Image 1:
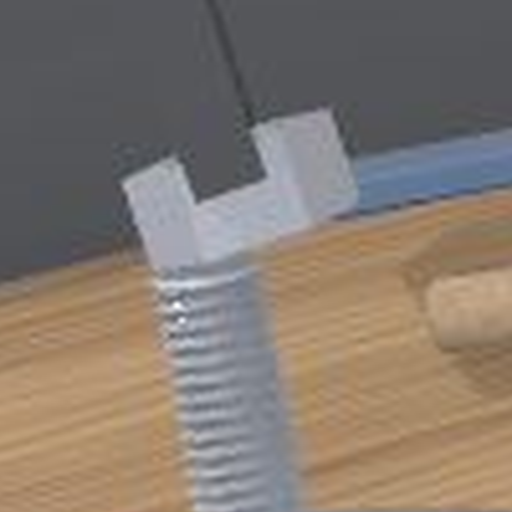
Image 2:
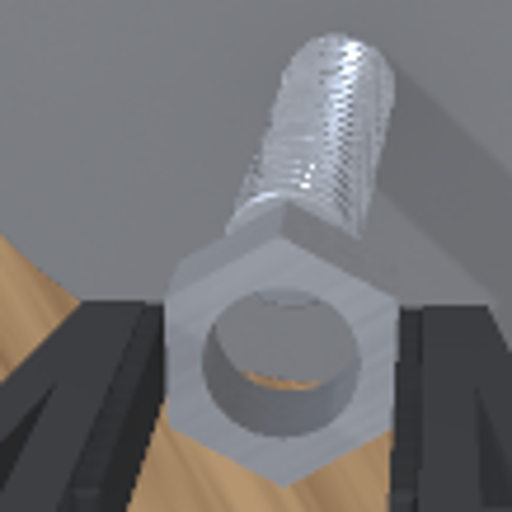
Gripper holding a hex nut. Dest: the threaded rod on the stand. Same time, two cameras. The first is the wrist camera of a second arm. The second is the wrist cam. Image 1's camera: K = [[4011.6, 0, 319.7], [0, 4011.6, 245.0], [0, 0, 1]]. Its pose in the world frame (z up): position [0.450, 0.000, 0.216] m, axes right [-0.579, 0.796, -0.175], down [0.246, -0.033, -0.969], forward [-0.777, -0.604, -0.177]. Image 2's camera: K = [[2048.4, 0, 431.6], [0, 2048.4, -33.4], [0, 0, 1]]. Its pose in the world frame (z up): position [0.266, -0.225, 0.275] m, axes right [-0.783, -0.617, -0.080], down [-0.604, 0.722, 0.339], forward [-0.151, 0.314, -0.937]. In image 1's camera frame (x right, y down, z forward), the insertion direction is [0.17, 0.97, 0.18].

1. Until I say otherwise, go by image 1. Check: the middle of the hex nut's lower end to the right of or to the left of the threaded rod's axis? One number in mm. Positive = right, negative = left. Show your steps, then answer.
Leading end at (258, 239), threaded rod at (205, 268)
Gap along the axis ≈ 1.3 mm
Pushed straight on, it lands at (261, 257)
Its miss has a component of 56.9 px right
Scale that way ≈ 14.81 px/mm
Offset = 56.9 / 14.81 = 3.8 mm
So: 3.8

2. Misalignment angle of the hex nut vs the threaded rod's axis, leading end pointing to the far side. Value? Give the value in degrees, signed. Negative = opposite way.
-5
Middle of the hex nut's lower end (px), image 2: (290, 319)
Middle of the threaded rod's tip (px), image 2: (288, 251)
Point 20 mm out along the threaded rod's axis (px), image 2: (230, 440)
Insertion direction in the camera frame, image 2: [0.08, -0.34, 0.94]
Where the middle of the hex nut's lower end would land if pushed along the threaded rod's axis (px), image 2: (293, 309)

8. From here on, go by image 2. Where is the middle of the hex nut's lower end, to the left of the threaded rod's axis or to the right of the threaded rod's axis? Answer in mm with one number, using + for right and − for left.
1.2

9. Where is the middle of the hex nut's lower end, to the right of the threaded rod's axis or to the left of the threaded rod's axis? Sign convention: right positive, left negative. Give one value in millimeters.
1.2
